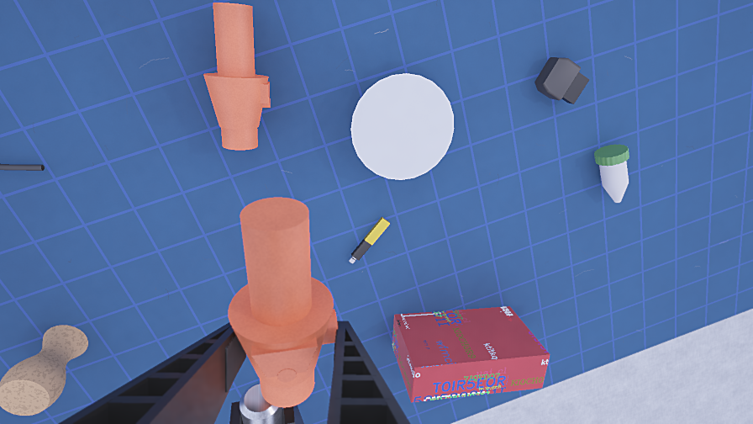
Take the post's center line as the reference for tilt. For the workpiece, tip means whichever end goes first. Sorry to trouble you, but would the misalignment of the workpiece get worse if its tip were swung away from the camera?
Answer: No
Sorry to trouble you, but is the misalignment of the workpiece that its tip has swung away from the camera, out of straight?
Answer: No
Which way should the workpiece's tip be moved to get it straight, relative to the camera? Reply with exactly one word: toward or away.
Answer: away
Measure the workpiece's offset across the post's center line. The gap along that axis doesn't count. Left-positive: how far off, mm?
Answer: -11.7 mm
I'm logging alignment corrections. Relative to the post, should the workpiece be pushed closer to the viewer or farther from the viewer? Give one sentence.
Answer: It should be pushed closer to the viewer.
